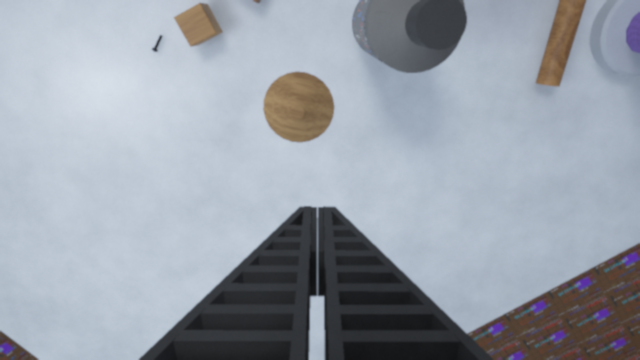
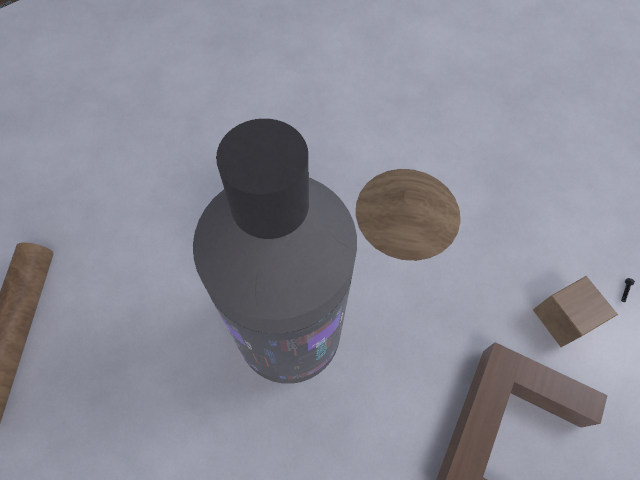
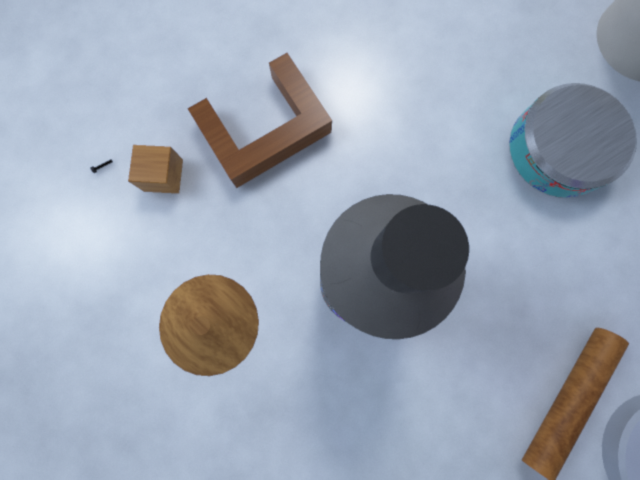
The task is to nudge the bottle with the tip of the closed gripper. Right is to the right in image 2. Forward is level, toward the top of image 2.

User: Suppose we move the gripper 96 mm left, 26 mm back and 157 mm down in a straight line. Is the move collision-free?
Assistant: Yes.
